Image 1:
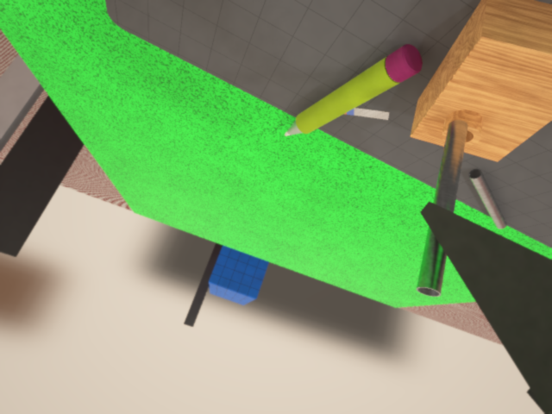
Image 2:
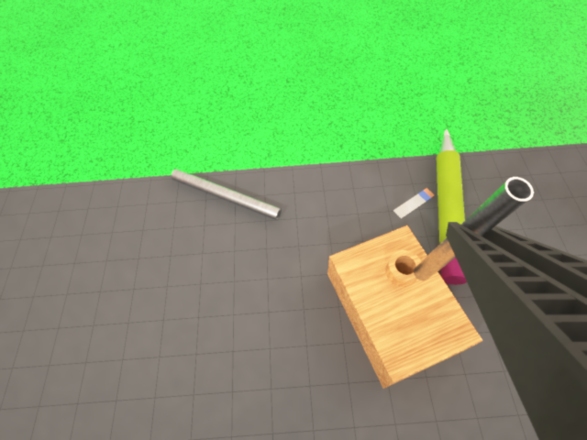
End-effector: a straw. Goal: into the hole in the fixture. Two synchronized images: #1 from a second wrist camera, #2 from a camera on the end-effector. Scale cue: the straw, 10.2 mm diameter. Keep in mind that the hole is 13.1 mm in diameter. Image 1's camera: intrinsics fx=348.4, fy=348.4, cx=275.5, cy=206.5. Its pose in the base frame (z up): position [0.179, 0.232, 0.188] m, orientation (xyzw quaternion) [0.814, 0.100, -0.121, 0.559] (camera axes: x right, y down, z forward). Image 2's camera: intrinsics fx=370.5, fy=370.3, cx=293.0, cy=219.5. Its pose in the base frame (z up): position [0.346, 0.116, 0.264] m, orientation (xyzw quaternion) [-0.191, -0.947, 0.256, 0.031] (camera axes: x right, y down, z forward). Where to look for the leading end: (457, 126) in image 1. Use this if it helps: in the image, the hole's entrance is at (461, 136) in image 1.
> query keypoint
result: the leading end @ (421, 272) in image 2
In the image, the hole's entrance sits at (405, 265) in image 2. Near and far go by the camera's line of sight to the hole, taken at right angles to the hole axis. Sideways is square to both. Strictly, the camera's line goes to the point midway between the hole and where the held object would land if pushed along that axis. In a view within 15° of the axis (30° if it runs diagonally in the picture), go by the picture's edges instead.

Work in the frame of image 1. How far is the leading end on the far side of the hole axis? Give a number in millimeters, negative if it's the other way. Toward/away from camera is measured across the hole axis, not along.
-10.4

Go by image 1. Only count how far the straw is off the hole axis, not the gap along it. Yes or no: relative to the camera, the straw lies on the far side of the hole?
No

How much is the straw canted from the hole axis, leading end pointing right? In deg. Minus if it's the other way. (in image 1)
1

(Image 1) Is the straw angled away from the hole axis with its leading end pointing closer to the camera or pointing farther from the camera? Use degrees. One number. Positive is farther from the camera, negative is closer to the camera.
6

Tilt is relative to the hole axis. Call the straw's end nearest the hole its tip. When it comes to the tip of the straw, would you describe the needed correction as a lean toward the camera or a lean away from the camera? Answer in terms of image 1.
Toward

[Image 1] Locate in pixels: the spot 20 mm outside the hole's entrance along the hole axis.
(456, 164)

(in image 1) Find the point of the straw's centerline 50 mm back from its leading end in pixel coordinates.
(445, 197)

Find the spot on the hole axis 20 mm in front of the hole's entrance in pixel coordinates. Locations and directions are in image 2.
(413, 251)

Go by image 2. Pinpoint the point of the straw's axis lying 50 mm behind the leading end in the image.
(457, 242)

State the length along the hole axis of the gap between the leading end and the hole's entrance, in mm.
0.7 mm

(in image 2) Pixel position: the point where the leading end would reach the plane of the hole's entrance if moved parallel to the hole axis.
(421, 273)

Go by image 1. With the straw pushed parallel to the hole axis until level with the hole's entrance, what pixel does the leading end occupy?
(458, 125)
